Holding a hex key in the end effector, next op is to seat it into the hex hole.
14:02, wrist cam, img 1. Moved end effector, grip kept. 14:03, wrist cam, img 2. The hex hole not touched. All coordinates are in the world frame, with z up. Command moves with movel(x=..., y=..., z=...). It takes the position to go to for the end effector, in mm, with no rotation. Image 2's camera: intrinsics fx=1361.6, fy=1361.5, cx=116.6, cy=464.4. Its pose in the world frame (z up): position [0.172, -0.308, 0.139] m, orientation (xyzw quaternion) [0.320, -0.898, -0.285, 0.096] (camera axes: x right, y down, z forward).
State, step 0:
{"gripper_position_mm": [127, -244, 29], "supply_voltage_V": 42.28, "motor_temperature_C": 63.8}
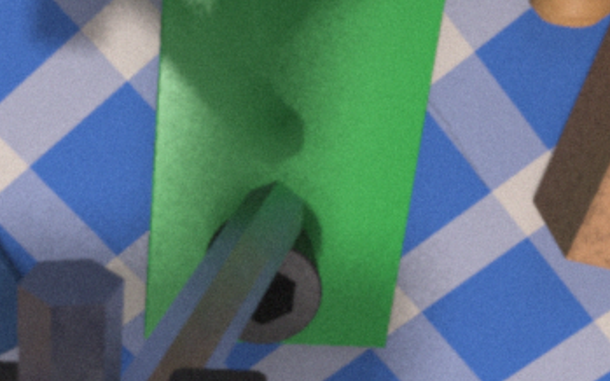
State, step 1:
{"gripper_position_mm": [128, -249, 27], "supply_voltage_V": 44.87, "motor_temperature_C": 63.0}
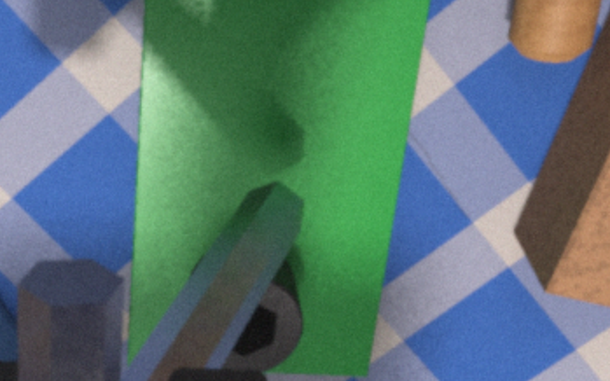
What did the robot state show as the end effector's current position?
[128, -249, 27]
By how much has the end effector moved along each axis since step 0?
[1, -5, -2]
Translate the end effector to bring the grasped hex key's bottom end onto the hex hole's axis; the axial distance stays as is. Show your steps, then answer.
Now at [128, -249, 27]
Move by [-9, 16, 0]
x: 128 - 9 = 119
y: -249 + 16 = -233
z: 27 + 0 = 27
Answer: movel(x=119, y=-233, z=27)
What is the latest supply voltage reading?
44.87 V
